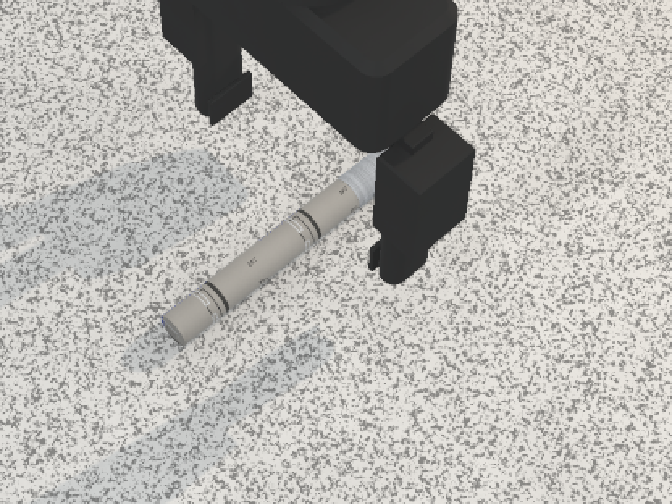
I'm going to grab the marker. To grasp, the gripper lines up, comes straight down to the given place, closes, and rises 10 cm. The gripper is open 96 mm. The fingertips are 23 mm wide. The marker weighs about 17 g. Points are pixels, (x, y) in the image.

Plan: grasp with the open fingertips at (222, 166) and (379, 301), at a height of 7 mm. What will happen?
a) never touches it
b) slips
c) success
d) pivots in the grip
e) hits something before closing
c
